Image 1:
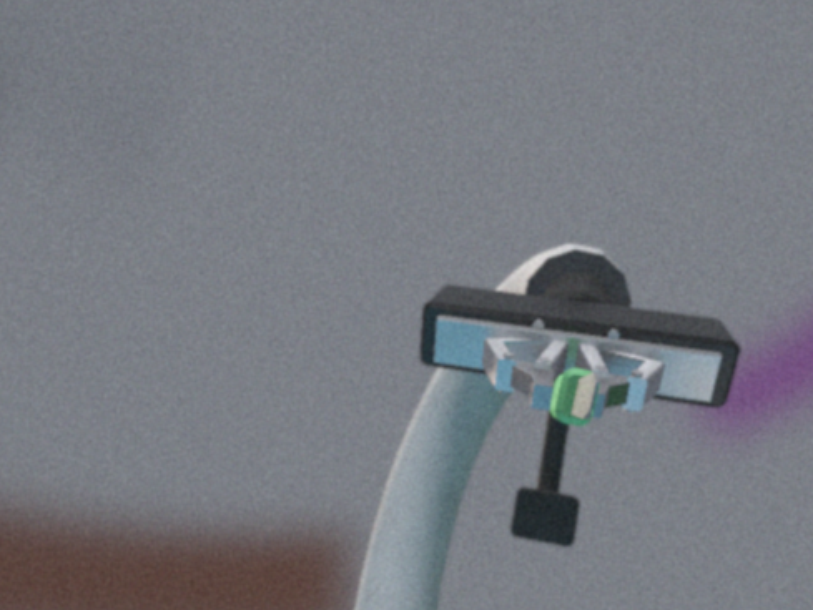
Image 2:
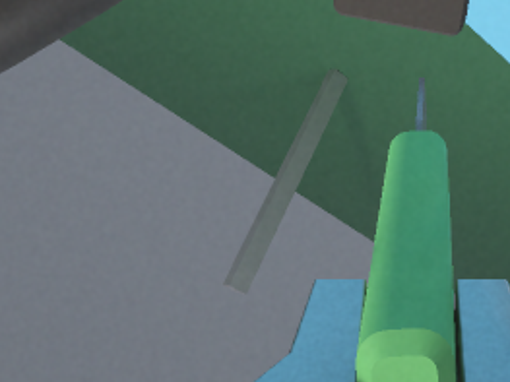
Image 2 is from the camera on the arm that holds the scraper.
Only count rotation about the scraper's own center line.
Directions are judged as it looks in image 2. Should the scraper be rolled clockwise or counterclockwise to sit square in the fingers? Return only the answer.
clockwise

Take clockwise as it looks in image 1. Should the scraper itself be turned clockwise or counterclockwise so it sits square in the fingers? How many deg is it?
counterclockwise, 4 deg
